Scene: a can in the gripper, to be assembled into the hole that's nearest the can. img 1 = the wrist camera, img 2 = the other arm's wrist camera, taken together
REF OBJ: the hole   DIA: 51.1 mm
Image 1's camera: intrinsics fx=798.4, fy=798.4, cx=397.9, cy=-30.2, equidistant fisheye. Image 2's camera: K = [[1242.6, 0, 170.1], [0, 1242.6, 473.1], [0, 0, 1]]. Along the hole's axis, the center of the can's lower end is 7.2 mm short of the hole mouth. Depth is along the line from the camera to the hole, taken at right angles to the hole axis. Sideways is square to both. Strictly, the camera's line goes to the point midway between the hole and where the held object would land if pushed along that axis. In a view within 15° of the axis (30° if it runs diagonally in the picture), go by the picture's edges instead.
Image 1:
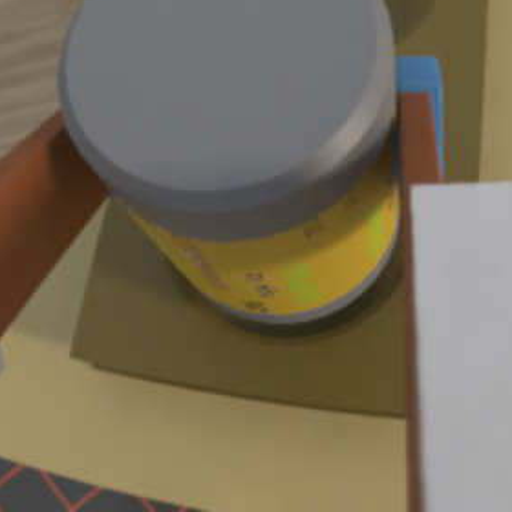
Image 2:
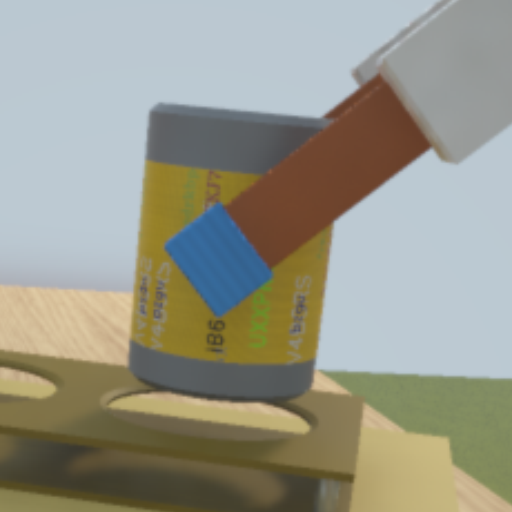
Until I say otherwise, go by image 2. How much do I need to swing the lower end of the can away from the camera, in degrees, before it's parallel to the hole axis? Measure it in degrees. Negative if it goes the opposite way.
0
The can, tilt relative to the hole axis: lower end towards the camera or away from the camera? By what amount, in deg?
0 deg
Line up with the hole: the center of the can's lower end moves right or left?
left
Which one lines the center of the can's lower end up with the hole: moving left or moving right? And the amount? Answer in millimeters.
left, 1.8 mm
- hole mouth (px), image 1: [287, 218]
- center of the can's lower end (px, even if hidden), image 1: [284, 214]
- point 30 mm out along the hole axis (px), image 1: [264, 160]
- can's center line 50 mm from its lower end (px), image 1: [237, 95]
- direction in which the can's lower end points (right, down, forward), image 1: [0.01, 0.61, 0.79]
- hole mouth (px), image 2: [209, 410]
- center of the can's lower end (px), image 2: [219, 382]
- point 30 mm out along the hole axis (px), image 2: [221, 290]
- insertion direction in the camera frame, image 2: [-0.09, 0.95, 0.29]
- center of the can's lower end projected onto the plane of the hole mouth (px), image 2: [216, 410]
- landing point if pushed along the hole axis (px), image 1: [289, 226]
